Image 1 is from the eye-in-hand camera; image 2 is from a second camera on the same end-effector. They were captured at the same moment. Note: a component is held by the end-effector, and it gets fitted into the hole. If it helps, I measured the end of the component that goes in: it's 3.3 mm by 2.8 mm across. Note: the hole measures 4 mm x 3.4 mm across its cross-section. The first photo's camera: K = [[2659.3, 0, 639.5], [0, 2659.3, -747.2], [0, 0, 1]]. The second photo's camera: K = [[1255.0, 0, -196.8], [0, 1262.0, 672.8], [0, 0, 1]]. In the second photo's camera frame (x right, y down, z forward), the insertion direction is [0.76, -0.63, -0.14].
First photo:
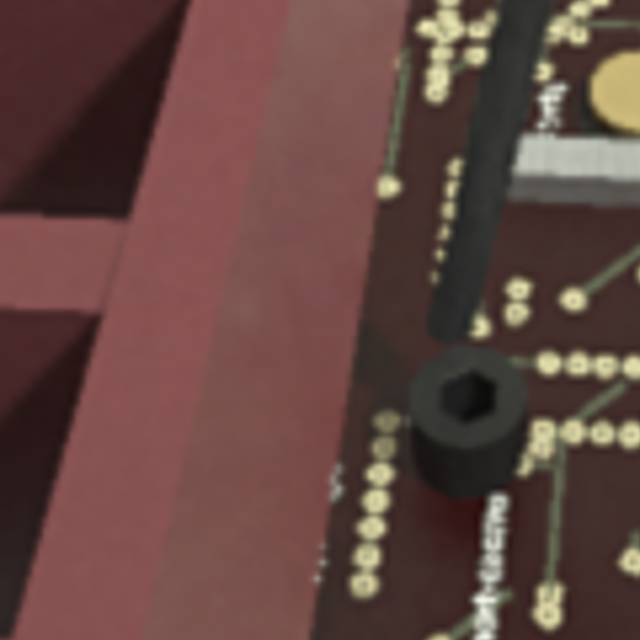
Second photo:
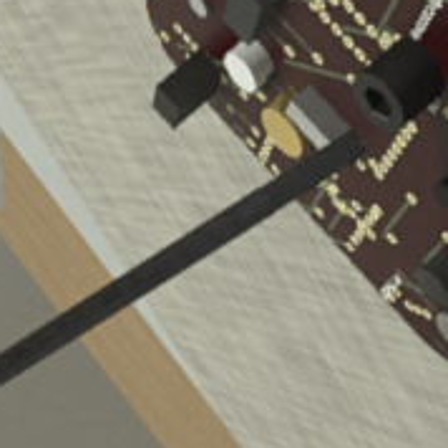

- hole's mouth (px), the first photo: (468, 395)
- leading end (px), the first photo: (449, 329)
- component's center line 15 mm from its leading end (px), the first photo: (495, 131)
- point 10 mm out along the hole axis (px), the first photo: (466, 284)
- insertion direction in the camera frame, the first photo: [-0.02, 0.87, 0.49]
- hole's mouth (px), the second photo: (377, 103)
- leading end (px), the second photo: (358, 142)
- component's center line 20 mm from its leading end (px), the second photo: (179, 255)
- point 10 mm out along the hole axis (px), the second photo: (296, 171)
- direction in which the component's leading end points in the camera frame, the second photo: [0.82, -0.47, -0.32]
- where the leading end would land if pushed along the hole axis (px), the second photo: (380, 123)
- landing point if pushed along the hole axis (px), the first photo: (449, 359)

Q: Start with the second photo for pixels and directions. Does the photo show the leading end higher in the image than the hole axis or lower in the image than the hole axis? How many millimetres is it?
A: 1.8 mm lower

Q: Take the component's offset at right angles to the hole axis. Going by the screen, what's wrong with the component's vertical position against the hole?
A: It's low

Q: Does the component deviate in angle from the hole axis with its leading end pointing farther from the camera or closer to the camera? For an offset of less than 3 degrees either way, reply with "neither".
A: closer

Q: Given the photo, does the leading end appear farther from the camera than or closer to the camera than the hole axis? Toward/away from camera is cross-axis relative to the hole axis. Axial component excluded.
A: farther

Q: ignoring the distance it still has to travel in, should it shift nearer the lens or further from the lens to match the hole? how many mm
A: nearer the lens, 2.2 mm

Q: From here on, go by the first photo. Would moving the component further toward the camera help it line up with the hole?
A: Yes

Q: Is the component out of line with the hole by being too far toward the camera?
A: No
